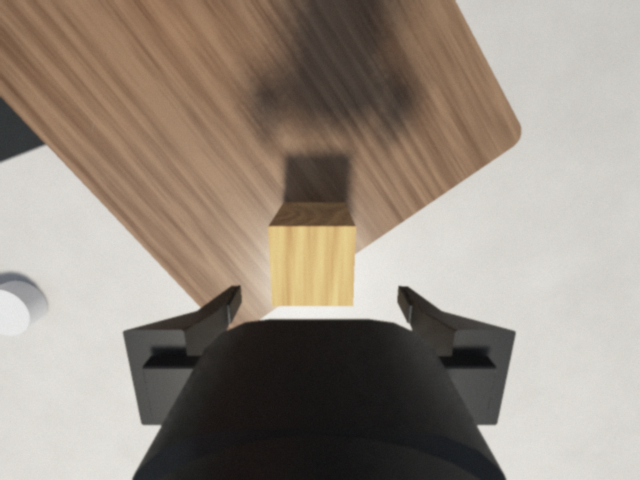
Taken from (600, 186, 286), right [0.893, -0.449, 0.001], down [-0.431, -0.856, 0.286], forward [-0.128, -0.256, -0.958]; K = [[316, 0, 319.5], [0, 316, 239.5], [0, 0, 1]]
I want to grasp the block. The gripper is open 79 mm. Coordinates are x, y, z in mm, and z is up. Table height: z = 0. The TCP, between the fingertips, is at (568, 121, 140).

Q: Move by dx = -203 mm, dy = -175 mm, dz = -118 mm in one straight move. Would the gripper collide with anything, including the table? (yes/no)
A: no

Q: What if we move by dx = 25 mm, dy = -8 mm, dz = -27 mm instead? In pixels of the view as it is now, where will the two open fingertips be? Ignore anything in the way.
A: (296, 265) and (430, 266)

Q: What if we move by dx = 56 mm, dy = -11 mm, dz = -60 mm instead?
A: (342, 232) and (458, 232)

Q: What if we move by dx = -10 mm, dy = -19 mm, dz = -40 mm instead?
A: (258, 295) and (380, 295)

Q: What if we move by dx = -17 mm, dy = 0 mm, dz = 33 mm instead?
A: (188, 345) and (378, 345)

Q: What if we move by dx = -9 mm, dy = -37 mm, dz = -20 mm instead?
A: (267, 335) and (398, 335)

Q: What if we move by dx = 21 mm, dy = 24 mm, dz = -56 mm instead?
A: (270, 211) and (392, 211)

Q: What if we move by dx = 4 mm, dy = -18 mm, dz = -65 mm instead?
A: (280, 271) and (390, 271)

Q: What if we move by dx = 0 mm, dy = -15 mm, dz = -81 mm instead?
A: (277, 262) and (380, 262)
